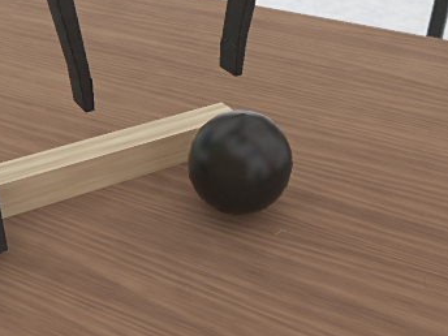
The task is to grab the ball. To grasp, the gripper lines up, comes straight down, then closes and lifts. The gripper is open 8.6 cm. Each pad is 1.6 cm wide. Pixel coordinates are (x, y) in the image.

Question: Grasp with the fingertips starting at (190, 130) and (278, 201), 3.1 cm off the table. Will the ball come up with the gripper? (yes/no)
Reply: yes
